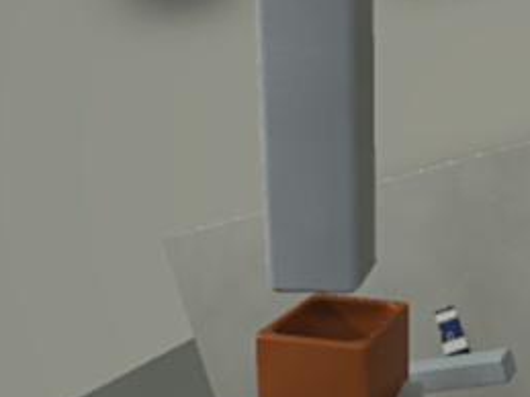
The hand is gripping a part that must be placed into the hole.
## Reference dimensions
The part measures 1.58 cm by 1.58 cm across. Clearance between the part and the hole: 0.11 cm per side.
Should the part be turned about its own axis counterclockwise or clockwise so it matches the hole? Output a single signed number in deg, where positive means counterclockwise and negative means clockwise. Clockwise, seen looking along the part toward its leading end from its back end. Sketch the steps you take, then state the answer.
Across its leading end, its midline runs from (286,277) to (363,279)
Matched to the hole, that would run from (289,274) to (360,281)
So it's rolled about 11° counterclockwise
=> -11
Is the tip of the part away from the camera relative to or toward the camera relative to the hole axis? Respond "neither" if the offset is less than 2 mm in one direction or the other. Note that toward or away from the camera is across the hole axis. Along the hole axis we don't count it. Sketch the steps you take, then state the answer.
Leading end at (324,278), hole at (337,317)
Gap along the axis ≈ 9.5 mm
Pushed straight in, it lands at (325,327)
Its miss has a component of 9.4 px toward the camera
Scale that way ≈ 2.12 px/mm
Offset = 9.4 / 2.12 = 4.4 mm
=> toward
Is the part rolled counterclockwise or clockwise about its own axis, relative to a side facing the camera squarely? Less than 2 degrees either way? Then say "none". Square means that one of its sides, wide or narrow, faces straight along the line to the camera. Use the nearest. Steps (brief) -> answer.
Across its leading end, its midline runs from (286,277) to (363,279)
Square to the camera, that would run from (284,281) to (364,275)
So it's rolled about 17° clockwise
=> clockwise
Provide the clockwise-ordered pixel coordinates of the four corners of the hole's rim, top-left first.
(266,331), (317,295), (399,304), (361,342)
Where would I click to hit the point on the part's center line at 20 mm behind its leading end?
(322,170)
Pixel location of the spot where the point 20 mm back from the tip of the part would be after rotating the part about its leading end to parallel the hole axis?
(323,170)
